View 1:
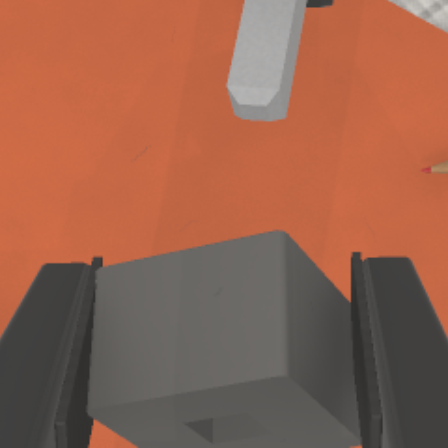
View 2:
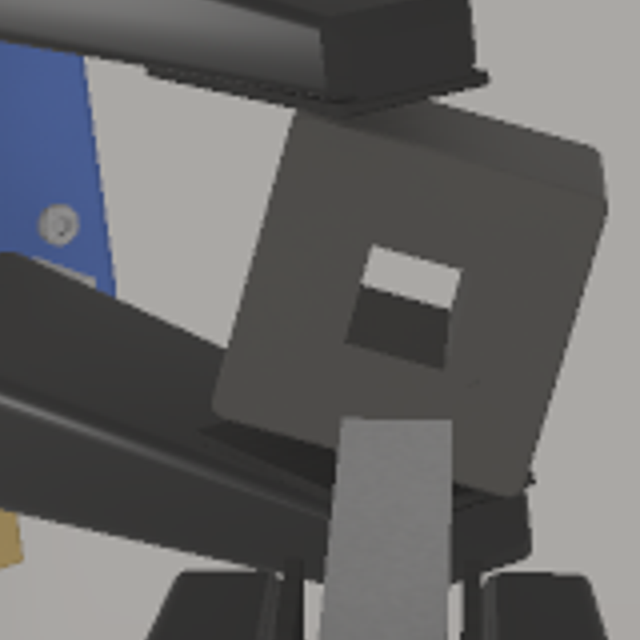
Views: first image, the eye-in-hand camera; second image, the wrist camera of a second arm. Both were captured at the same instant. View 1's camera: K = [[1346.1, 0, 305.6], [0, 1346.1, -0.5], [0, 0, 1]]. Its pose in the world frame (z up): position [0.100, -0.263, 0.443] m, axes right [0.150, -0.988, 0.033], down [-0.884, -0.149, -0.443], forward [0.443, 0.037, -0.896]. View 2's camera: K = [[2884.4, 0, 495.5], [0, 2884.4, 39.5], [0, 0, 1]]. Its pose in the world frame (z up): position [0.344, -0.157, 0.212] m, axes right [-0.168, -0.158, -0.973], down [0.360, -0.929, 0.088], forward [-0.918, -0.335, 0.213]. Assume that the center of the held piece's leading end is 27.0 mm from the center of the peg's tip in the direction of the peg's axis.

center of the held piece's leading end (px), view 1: [229, 289]
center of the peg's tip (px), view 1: [254, 112]
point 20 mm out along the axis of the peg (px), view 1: [229, 239]
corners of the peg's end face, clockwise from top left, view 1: [238, 104], [266, 105], [270, 121], [242, 119]
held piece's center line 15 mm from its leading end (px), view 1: [229, 402]
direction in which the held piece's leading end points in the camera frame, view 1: [-0.03, -0.80, 0.60]
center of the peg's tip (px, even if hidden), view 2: [397, 455]
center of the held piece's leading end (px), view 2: [408, 308]
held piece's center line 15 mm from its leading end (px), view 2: [415, 260]
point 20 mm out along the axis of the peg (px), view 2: [406, 332]
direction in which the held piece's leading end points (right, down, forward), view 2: [-0.01, 0.18, -0.98]
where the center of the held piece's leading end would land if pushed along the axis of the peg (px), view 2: [397, 472]
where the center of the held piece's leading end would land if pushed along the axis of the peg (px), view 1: [263, 113]

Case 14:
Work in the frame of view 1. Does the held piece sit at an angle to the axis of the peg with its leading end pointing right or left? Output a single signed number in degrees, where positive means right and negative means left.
-9.6

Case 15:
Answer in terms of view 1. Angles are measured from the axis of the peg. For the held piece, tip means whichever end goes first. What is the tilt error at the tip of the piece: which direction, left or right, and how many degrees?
Left, 9.6°

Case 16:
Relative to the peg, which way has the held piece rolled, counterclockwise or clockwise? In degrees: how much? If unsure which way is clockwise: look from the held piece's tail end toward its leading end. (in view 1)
counterclockwise, 15.6 degrees

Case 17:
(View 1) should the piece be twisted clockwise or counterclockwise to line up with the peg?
clockwise

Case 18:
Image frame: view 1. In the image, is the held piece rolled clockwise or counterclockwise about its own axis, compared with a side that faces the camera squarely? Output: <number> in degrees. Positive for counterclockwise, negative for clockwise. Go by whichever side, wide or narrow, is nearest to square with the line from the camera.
24.5

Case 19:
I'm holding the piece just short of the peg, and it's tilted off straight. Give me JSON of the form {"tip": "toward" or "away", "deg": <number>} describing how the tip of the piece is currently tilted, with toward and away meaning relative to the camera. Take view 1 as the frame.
{"tip": "away", "deg": 1.7}

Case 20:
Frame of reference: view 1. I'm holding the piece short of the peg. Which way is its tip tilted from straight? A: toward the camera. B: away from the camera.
B

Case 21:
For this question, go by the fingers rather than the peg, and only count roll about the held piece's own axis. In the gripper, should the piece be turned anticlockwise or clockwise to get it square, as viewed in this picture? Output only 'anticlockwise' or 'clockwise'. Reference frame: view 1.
clockwise

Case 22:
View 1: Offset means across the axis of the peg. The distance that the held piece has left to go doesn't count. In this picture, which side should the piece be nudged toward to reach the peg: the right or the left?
It should be nudged toward the left.

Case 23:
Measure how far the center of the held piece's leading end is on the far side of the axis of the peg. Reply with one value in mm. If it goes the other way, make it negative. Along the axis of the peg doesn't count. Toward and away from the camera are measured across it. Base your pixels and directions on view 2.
1

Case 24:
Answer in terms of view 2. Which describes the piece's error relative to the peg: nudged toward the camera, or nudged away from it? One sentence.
It's nudged away from the camera.
